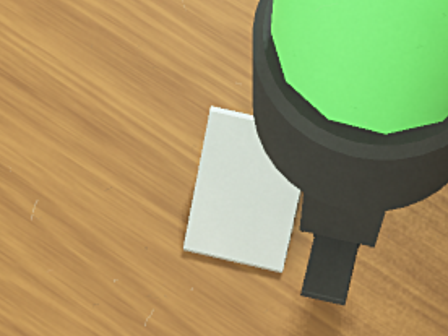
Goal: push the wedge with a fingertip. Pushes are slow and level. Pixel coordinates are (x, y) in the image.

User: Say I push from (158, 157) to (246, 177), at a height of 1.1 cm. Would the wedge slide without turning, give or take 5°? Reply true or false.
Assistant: true
